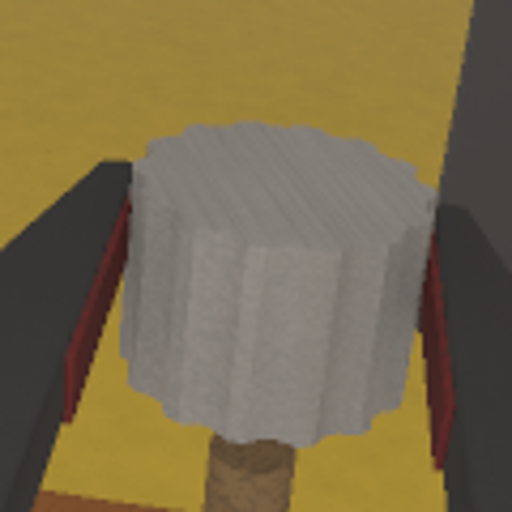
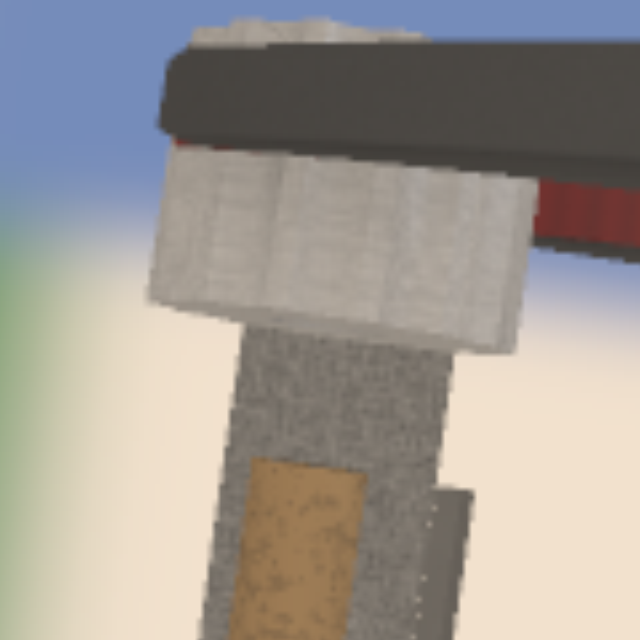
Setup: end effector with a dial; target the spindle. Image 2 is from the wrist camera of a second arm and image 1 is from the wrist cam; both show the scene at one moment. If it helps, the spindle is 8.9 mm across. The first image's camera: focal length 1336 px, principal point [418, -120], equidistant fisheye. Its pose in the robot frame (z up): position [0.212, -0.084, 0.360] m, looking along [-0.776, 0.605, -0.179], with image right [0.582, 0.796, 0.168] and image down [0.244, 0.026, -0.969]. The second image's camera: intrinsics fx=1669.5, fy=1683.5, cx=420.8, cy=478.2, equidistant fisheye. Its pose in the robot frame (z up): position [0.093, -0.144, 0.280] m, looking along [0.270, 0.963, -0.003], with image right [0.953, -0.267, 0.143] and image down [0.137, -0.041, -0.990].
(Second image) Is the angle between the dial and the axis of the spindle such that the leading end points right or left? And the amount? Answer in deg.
0°
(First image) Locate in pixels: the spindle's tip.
[253, 447]
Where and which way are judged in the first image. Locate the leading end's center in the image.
[263, 363]
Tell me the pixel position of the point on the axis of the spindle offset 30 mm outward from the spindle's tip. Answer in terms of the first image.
[285, 184]
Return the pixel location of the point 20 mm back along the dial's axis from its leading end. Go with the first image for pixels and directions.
[286, 180]
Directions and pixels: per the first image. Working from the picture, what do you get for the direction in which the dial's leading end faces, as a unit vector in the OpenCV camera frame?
[-0.15, 0.97, 0.19]
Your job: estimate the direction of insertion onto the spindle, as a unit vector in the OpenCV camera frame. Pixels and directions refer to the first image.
[-0.15, 0.97, 0.19]
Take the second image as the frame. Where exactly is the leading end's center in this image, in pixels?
[329, 327]
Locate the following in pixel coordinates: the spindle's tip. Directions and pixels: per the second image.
[310, 465]
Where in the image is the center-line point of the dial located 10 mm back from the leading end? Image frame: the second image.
[349, 197]
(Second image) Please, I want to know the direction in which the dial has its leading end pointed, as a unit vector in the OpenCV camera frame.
[-0.14, 0.99, 0.02]
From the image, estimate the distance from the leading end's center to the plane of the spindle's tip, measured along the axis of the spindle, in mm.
10.4 mm
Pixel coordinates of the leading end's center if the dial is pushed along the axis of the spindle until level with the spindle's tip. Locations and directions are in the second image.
[310, 465]
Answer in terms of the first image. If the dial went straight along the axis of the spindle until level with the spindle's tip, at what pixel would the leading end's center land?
[253, 447]
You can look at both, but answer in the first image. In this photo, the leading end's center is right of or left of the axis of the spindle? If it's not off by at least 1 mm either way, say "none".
none
